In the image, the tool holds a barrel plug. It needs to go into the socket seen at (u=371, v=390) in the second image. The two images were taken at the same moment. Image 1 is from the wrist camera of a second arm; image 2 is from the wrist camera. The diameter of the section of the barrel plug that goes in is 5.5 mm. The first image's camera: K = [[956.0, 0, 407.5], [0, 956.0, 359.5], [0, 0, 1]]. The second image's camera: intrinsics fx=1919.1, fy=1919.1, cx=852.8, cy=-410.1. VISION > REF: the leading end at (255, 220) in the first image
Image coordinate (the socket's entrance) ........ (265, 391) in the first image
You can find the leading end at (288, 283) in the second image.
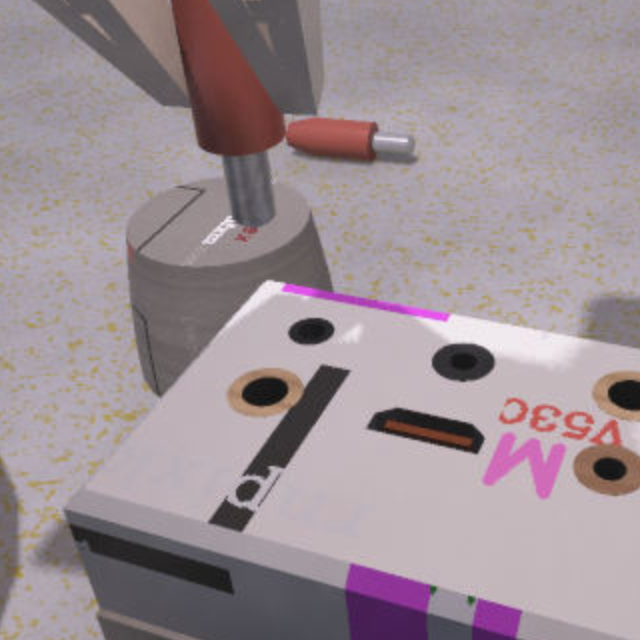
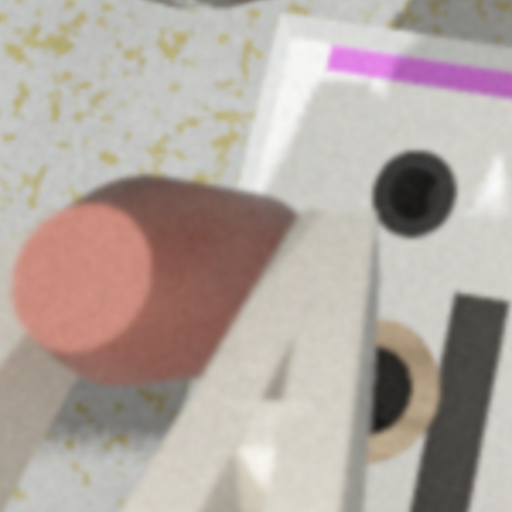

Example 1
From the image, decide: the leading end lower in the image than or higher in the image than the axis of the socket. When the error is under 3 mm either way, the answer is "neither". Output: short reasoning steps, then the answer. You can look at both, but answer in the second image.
Leading end at (288, 283), socket at (371, 390)
Gap along the axis ≈ 21.2 mm
Pushed straight in, it lands at (367, 284)
Its miss has a component of 105.9 px up in the image
Scale that way ≈ 14.4 px/mm
Offset = 105.9 / 14.4 = 7.4 mm
Final answer: higher
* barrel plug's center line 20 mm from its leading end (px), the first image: (229, 59)
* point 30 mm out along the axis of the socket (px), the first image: (230, 183)
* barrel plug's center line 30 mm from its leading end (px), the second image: (117, 278)
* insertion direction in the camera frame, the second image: [0.00, 0.34, 0.94]
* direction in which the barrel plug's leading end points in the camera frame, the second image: [0.01, 0.35, 0.94]
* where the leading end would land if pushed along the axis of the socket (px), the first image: (276, 357)
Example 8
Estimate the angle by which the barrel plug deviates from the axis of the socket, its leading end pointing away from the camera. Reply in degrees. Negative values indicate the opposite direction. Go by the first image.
0
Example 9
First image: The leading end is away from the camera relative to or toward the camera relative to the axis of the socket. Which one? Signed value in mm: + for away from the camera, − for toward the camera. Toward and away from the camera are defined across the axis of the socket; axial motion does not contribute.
7.1
